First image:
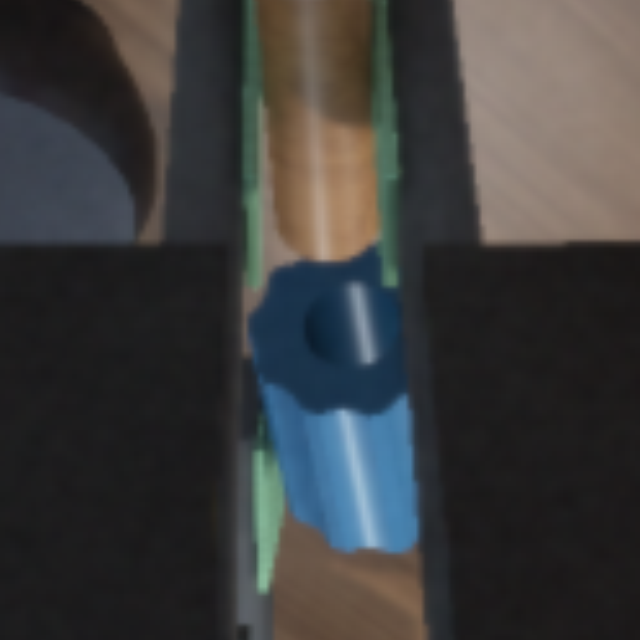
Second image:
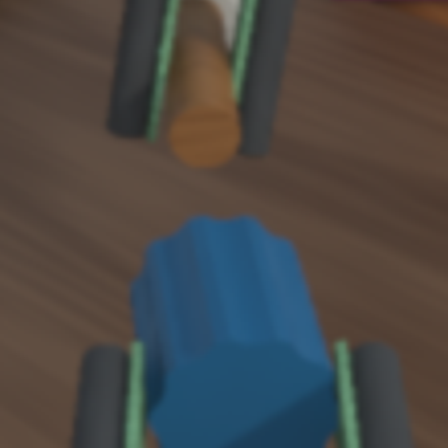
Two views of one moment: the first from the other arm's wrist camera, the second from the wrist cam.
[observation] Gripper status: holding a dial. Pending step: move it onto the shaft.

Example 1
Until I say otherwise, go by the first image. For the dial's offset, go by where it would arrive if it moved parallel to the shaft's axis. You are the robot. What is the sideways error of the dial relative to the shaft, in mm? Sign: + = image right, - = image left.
+1.4 mm

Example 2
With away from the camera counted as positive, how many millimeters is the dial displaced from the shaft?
6.1 mm

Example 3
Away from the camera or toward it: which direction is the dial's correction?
Toward the camera.
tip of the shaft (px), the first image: (327, 218)
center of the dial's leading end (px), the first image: (351, 324)
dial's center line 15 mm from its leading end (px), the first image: (367, 414)
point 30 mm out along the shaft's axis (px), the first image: (341, 416)
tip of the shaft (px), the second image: (204, 136)
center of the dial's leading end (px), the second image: (217, 289)
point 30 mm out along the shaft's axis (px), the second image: (218, 266)
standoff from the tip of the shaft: 24.6 mm
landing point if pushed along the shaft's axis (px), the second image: (206, 182)
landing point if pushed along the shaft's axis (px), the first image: (340, 158)
